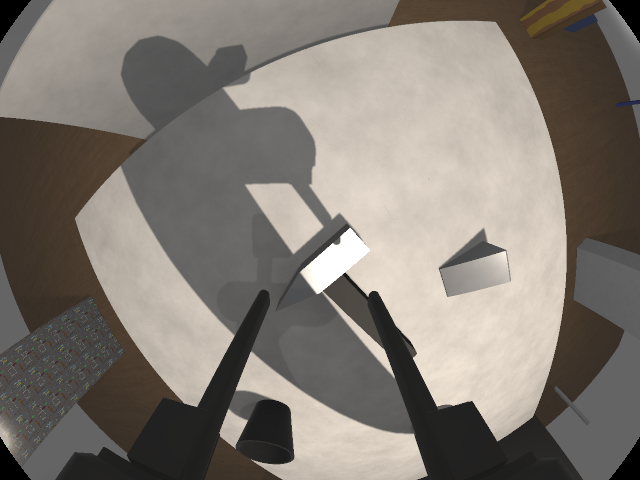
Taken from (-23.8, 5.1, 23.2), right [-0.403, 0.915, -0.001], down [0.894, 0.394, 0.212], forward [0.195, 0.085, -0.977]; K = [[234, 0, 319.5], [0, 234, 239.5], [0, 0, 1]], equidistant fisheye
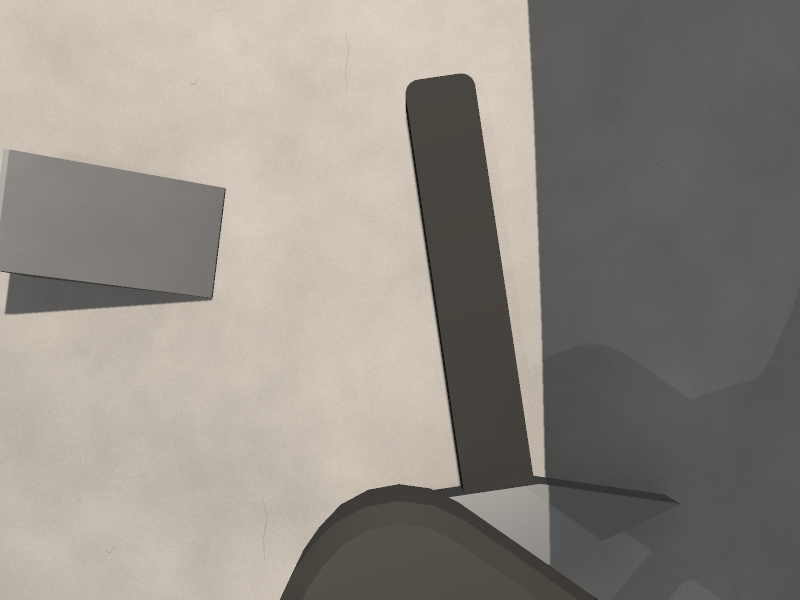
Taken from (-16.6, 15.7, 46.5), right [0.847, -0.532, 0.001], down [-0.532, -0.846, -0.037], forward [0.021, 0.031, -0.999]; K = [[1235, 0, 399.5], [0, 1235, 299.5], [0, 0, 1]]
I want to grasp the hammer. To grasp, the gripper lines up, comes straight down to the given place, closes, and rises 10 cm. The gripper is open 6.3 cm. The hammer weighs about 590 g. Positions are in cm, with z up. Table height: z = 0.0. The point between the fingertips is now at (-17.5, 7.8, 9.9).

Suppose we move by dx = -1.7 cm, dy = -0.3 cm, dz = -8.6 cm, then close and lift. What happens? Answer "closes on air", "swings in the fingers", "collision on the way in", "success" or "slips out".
collision on the way in
